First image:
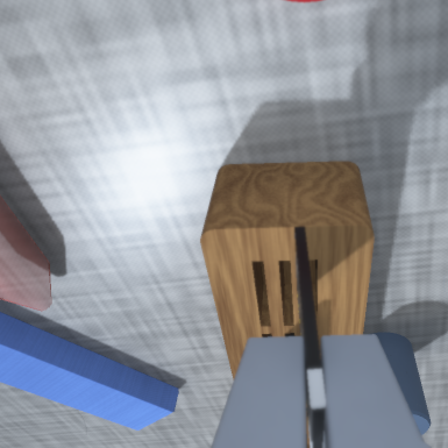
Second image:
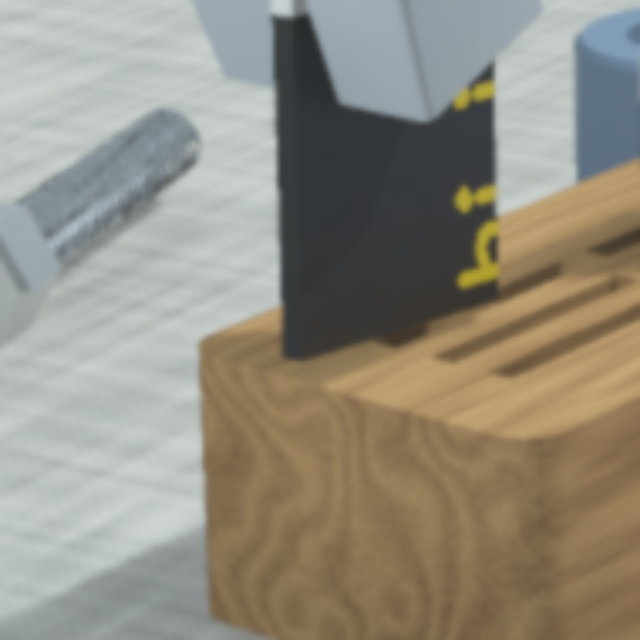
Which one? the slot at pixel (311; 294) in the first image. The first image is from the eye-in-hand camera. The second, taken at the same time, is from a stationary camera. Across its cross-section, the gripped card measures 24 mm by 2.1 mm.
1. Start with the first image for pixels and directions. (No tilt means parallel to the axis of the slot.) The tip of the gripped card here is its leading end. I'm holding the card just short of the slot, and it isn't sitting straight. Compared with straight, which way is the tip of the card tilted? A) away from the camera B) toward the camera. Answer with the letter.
B
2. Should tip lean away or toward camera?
away
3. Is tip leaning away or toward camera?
toward
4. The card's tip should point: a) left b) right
b
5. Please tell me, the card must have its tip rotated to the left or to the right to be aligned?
To the right.
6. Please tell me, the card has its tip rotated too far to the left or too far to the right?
Too far to the left.
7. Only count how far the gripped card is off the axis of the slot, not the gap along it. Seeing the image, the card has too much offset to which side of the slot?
The left
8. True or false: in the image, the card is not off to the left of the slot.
False
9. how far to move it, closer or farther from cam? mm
farther, 13.8 mm
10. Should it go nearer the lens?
No
